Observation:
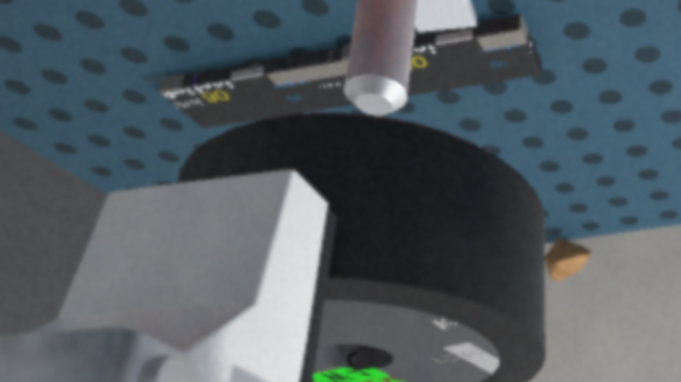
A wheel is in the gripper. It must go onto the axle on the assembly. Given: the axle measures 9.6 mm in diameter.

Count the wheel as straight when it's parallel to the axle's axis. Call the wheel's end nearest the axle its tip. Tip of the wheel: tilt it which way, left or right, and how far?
1.6° to the right

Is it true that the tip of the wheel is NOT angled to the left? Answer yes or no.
no

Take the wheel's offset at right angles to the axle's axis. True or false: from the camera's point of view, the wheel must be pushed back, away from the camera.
True

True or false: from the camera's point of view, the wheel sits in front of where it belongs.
True

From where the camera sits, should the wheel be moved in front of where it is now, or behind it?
behind

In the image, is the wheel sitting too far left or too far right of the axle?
Right
